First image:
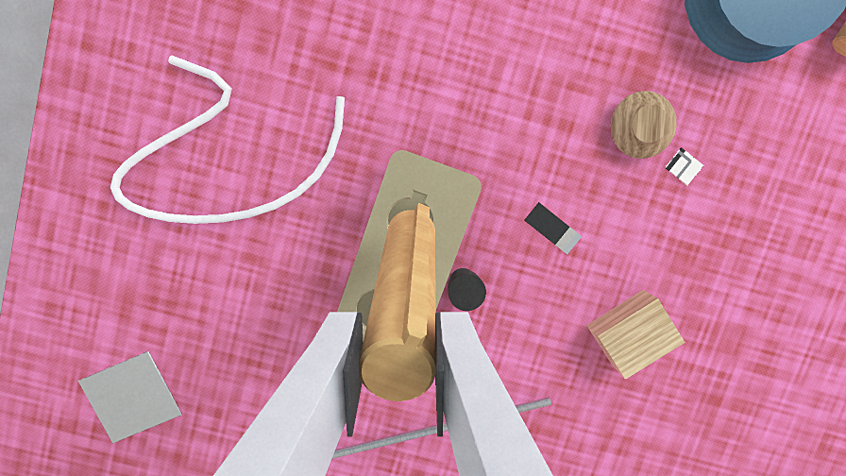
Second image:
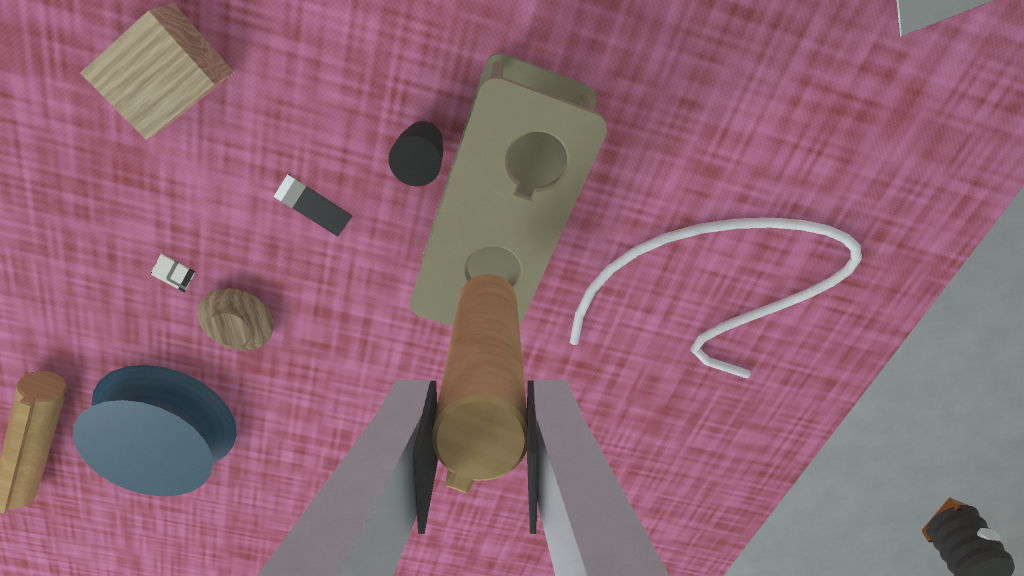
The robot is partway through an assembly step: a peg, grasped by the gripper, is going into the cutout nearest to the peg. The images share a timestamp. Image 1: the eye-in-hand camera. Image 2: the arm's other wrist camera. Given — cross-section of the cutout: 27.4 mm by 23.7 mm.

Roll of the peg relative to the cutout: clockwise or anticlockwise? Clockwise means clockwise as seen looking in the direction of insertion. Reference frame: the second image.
Clockwise
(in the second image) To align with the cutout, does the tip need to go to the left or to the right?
Right
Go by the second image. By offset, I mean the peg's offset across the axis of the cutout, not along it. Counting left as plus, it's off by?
1.4 mm
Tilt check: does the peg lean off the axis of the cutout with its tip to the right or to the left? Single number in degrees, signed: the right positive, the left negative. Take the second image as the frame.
-1
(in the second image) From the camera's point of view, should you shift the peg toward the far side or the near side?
The far side
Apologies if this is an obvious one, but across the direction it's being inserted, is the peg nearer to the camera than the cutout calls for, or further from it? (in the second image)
nearer
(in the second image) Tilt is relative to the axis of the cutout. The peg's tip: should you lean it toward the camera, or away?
toward
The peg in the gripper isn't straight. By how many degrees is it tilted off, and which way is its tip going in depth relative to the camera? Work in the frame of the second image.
15°, tip away from the camera
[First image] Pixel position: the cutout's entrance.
[409, 221]
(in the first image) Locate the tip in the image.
[411, 231]
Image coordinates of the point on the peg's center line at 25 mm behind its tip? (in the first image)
[409, 253]
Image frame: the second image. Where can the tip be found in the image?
[487, 300]
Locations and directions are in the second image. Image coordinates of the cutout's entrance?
[493, 271]
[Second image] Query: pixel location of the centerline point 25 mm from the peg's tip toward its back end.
[486, 322]
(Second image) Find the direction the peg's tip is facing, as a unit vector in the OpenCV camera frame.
[-0.02, -0.29, 0.96]
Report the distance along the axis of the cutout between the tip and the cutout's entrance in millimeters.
26.8 mm
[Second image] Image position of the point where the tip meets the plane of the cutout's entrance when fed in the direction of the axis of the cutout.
[490, 267]
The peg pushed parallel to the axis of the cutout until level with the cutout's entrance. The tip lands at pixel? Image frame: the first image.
[412, 224]
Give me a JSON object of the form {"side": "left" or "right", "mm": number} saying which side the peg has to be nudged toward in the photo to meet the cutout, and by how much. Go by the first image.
{"side": "left", "mm": 1.2}
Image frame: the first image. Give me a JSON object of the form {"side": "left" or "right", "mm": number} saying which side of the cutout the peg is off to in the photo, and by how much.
{"side": "right", "mm": 1.2}
